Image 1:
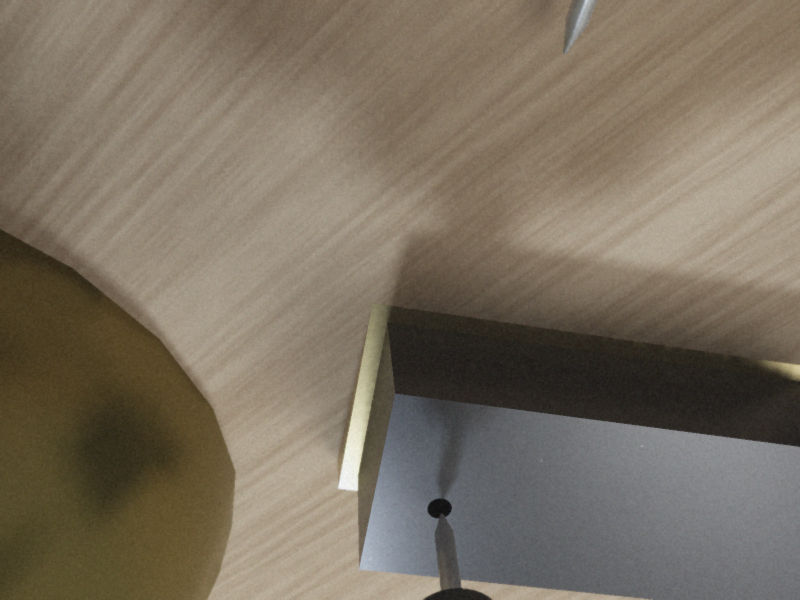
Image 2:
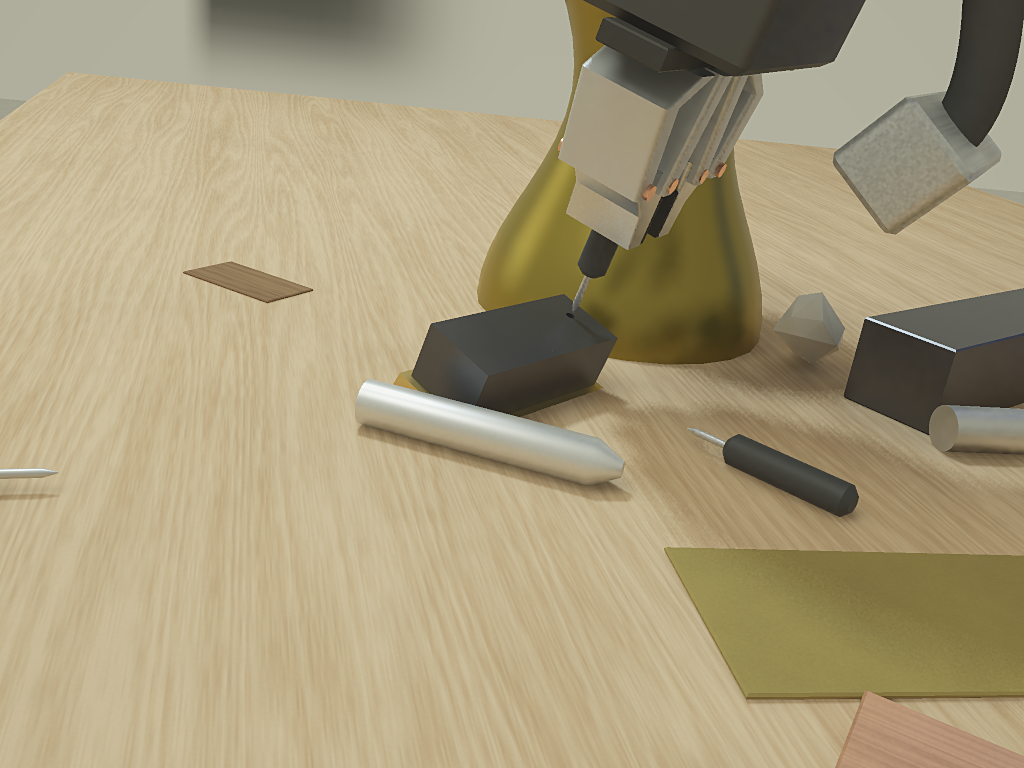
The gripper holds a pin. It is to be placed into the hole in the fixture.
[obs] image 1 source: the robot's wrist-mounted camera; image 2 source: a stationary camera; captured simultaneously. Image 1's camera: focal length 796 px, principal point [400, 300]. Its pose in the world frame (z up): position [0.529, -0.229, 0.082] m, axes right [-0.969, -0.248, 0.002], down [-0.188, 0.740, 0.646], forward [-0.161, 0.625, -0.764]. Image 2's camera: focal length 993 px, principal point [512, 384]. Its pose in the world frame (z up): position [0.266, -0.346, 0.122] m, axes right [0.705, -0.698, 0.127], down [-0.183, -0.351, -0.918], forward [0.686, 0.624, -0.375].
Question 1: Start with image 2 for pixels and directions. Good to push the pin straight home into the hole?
Yes. It's lined up and straight, so slide it straight in.
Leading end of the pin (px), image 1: [441, 514]
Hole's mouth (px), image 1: [439, 508]
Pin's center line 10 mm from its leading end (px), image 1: [449, 575]
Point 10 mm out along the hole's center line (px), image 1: [449, 565]
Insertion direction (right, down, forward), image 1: [-0.06, -0.39, 0.92]
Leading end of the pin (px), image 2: [572, 312]
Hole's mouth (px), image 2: [570, 315]
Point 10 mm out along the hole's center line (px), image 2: [582, 290]
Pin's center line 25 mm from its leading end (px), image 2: [601, 245]
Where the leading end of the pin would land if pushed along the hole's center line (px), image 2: [570, 316]
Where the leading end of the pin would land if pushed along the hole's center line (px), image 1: [440, 507]
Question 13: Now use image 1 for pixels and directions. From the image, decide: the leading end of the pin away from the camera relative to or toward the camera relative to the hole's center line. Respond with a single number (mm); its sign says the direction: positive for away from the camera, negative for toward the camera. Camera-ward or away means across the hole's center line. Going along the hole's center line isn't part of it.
0
